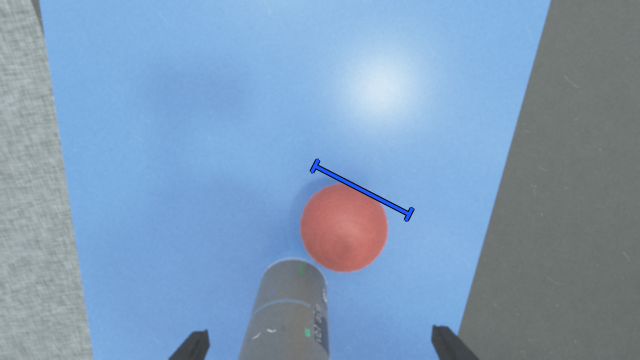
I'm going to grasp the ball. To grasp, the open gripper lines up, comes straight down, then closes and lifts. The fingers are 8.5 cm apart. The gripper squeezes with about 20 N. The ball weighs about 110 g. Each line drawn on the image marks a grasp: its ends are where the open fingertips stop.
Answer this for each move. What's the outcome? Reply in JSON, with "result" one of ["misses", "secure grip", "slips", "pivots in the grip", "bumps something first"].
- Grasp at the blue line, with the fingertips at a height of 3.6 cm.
{"result": "slips"}
